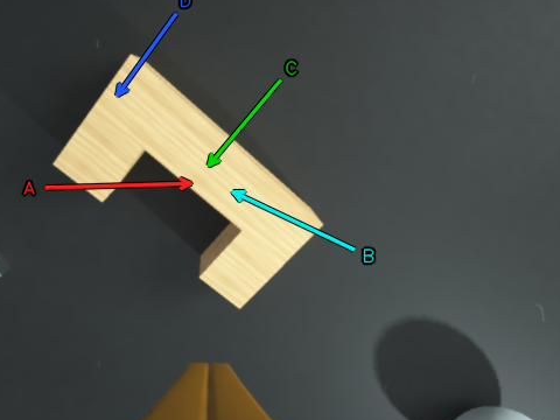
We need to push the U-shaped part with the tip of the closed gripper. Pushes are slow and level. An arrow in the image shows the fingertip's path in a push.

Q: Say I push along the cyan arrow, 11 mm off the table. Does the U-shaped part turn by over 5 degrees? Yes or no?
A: No
